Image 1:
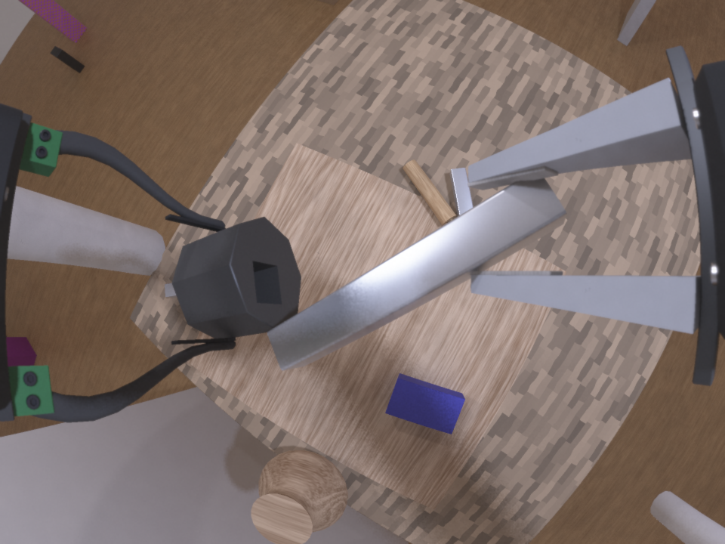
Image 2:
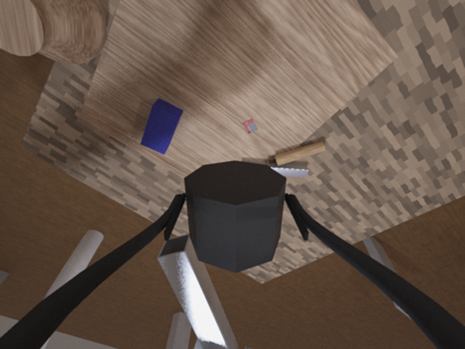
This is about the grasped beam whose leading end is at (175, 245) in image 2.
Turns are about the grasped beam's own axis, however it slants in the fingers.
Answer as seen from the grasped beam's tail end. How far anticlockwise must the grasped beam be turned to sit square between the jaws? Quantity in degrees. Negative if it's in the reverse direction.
+5
